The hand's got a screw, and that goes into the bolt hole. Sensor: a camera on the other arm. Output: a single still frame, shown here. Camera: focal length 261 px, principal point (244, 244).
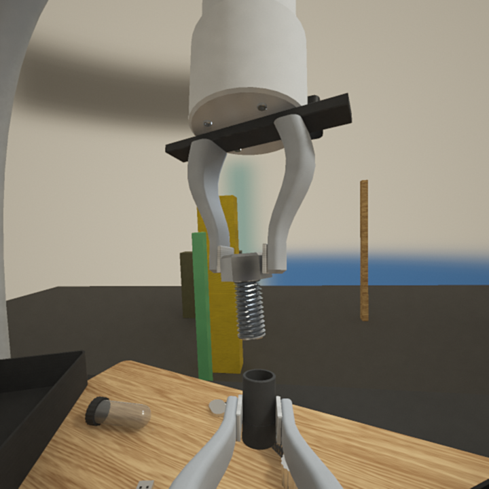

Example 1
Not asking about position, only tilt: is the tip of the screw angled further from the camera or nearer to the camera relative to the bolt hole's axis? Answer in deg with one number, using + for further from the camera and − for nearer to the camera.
+2
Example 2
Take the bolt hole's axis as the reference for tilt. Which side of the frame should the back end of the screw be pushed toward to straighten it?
Right
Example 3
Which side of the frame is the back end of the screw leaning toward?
Left
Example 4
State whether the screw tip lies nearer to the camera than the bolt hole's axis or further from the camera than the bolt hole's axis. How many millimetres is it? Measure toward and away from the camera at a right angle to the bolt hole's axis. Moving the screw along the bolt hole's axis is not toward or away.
Nearer, 13 mm
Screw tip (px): (251, 336)
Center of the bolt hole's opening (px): (259, 374)
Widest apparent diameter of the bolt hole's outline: 28 px
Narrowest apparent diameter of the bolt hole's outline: 11 px
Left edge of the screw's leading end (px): (238, 337)
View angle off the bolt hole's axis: 70°
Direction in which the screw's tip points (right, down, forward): [0.08, 0.99, -0.08]
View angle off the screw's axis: 75°
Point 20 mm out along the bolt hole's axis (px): (259, 340)
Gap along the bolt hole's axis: 25 mm
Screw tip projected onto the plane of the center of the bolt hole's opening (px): (251, 383)
